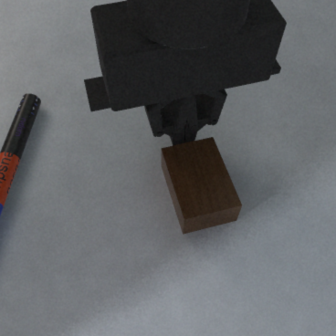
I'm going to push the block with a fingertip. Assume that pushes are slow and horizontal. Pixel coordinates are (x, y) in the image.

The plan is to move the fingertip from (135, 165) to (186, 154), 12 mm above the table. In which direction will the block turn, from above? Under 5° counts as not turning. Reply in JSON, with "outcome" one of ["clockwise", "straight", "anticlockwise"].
{"outcome": "clockwise"}
